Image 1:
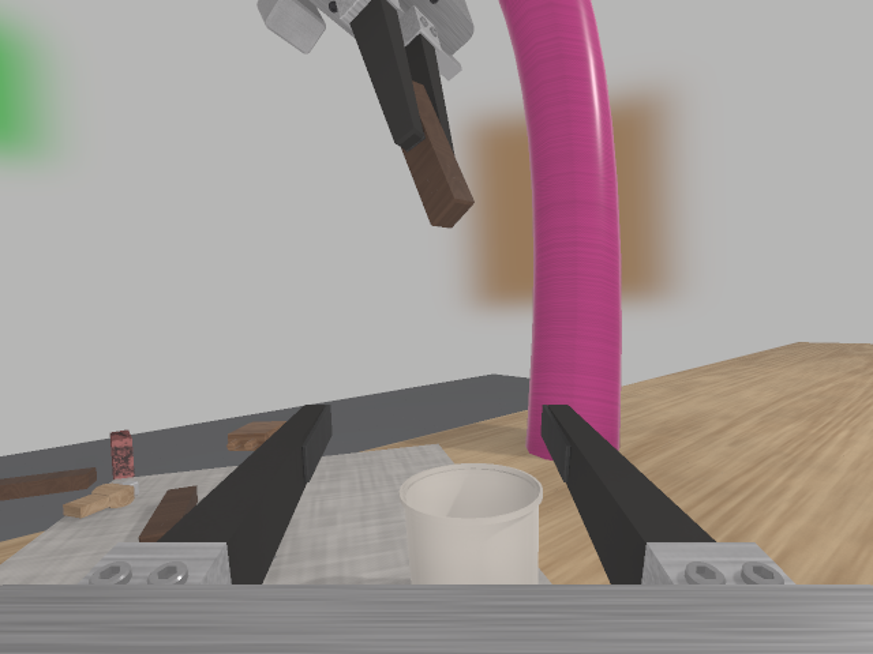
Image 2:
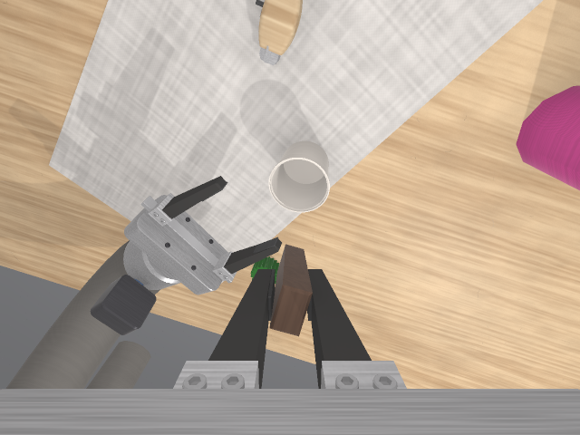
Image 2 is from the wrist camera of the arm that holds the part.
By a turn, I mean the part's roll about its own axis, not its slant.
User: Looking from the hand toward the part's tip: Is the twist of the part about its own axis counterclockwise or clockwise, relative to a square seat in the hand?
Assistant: clockwise

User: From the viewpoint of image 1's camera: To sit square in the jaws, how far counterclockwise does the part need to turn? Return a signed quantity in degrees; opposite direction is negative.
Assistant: -16

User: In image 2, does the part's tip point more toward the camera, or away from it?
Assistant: away

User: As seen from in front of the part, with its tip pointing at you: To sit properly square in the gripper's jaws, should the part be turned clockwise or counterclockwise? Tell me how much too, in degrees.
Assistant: clockwise, 16°
